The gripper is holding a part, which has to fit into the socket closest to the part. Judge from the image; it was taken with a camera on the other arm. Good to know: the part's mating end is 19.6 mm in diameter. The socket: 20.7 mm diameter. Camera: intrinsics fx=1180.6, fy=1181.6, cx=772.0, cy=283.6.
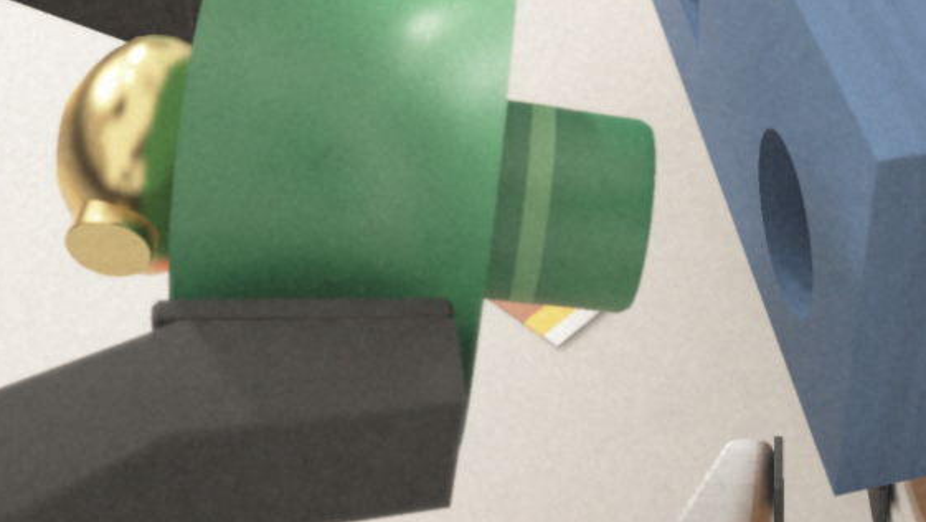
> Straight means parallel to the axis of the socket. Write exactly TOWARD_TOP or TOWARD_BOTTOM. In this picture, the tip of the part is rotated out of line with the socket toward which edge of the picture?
TOWARD_BOTTOM
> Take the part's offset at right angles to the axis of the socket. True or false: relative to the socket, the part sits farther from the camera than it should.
False
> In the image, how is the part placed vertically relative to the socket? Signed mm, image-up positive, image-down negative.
+3.2 mm
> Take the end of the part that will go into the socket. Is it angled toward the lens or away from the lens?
Away from the lens
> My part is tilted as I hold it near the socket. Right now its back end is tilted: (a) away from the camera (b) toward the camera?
b
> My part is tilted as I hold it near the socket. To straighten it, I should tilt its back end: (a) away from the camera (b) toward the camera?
a
